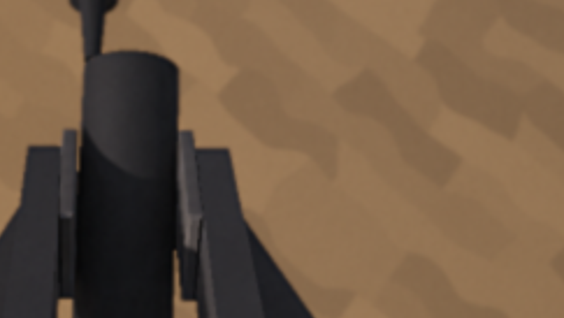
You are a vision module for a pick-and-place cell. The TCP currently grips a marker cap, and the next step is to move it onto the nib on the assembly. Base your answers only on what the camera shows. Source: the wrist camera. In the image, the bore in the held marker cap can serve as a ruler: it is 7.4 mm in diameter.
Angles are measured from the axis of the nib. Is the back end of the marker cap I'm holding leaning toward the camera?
No.

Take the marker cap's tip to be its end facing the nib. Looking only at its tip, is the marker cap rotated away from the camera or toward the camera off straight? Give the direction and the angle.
Toward the camera, 14°

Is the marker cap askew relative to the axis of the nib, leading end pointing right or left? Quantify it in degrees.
Right, 2°

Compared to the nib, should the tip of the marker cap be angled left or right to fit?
Left.

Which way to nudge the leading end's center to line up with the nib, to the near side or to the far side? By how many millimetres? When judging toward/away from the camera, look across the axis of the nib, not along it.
Far side, 0.9 mm

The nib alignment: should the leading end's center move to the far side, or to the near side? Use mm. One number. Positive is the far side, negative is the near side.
0.9
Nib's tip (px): (92, 60)
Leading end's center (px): (131, 68)
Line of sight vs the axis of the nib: 54°
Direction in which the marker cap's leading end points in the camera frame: [0.04, -0.97, 0.22]
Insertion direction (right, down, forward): [0.02, -0.89, 0.45]
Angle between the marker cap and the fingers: 39°
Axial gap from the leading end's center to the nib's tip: 1.6 mm
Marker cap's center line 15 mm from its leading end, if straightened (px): (131, 190)
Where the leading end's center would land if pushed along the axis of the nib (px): (131, 56)
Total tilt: 14°
